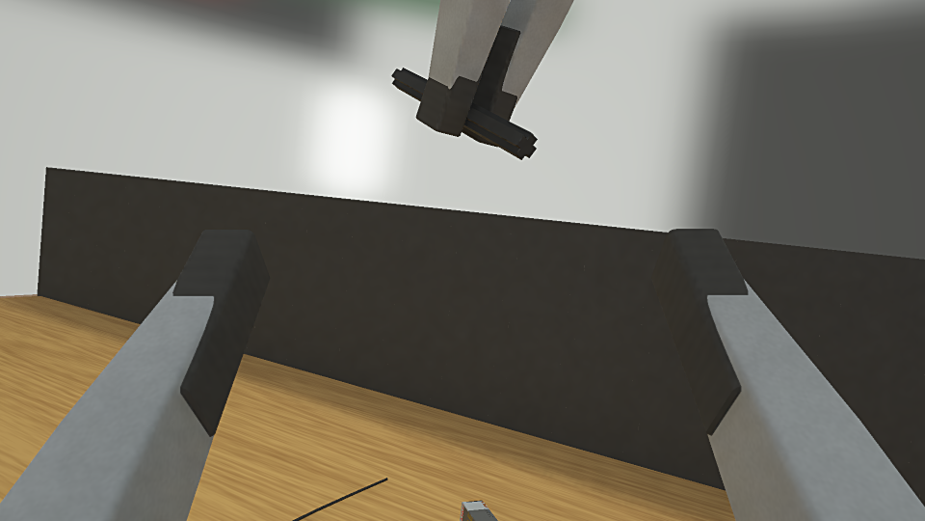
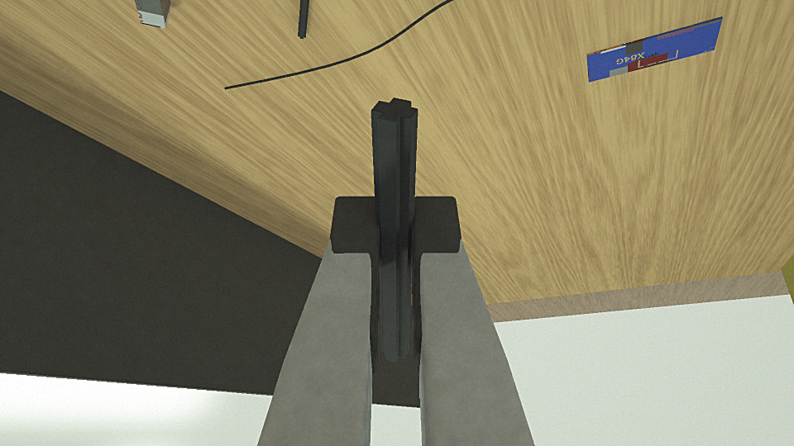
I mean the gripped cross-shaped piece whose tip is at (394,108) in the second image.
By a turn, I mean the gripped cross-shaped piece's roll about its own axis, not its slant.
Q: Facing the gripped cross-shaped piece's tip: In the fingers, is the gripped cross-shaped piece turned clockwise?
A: yes

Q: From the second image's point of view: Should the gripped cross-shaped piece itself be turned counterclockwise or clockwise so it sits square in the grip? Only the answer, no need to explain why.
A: counterclockwise

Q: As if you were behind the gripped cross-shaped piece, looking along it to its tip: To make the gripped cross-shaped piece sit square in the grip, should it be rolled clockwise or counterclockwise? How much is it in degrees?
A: 22° clockwise
